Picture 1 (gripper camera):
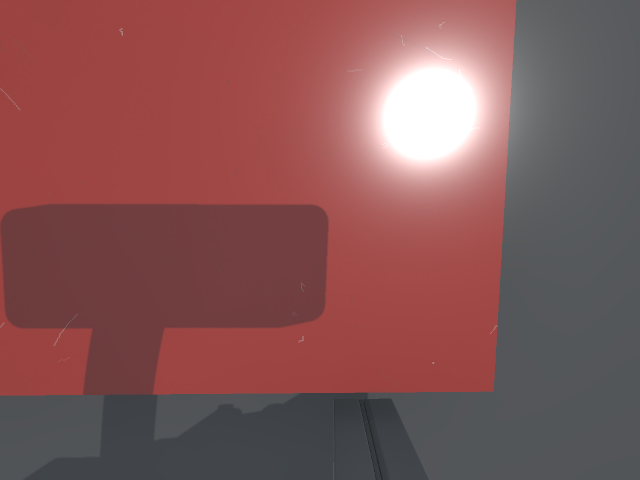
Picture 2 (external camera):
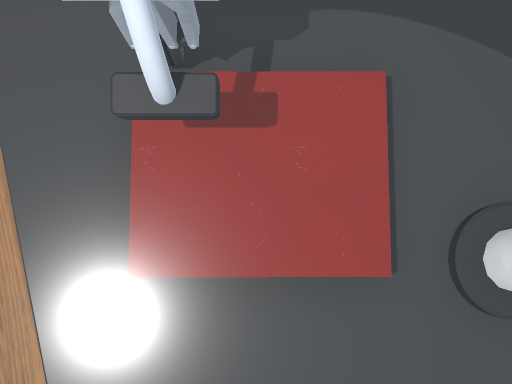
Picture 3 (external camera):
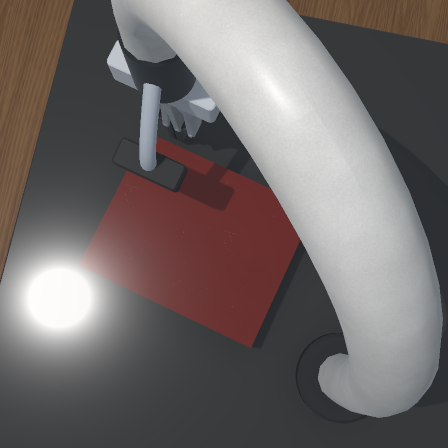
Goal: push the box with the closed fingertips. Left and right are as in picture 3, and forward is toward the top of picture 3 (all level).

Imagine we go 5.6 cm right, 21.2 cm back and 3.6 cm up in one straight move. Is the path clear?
No
